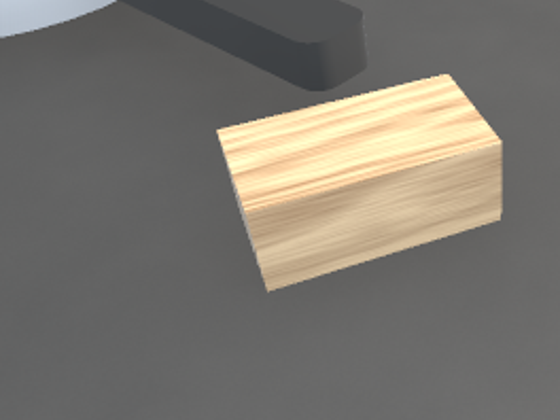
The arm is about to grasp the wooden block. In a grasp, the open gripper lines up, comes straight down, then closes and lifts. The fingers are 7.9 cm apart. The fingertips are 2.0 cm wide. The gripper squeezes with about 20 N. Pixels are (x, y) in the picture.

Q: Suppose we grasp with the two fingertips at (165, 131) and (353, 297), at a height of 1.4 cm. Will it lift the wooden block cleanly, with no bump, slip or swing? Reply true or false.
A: true
